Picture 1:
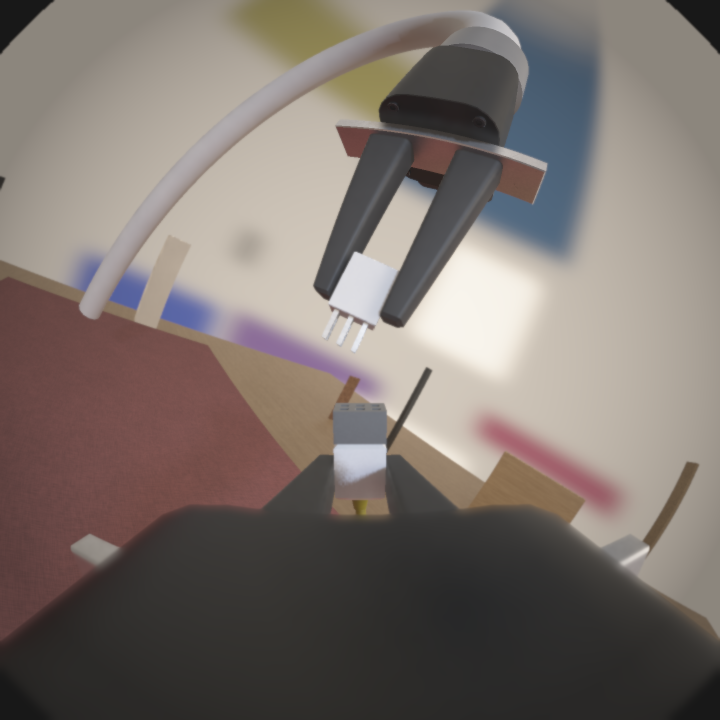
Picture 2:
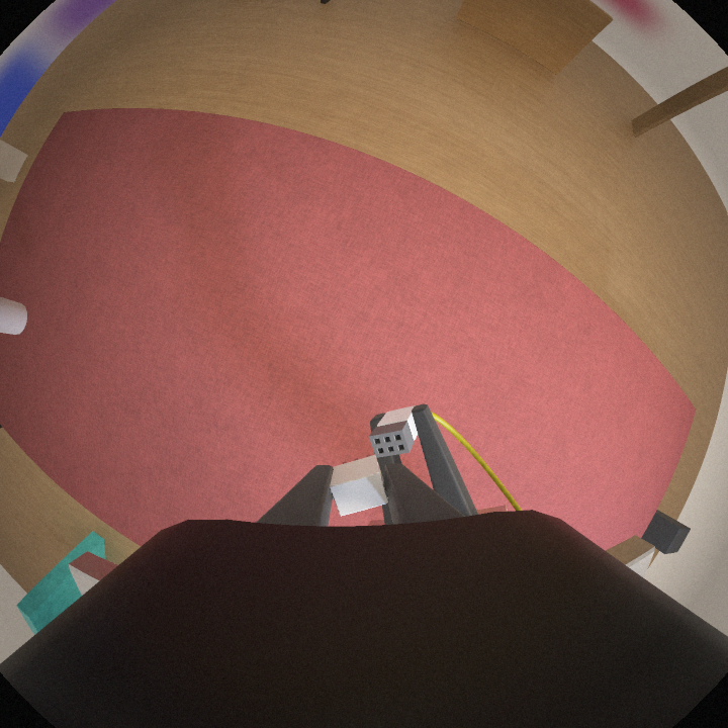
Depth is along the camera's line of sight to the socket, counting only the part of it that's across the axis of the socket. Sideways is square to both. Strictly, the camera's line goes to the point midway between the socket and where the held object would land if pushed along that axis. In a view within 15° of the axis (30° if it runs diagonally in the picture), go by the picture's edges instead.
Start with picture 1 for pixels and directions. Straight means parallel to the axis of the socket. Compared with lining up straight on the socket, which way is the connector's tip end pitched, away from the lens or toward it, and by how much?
Toward the lens, 6.3°
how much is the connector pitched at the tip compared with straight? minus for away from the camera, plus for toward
+6.3°
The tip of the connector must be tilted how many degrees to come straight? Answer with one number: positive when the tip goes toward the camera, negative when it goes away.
-6.3°
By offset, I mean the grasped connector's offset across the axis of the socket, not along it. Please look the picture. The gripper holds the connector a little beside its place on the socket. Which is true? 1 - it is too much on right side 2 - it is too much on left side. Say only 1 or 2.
2
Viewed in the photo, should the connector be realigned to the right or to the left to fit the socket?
Right
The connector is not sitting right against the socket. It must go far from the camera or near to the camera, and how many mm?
Near to the camera, by 2 mm.
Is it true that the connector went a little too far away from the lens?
Yes
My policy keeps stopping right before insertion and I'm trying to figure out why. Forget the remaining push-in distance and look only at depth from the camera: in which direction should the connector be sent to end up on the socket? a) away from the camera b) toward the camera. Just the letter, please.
b
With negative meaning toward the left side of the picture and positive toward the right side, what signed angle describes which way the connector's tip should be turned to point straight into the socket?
+25.4°
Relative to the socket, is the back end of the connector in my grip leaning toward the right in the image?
Yes
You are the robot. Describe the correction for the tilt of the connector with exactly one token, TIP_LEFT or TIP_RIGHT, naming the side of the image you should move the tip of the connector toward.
TIP_RIGHT
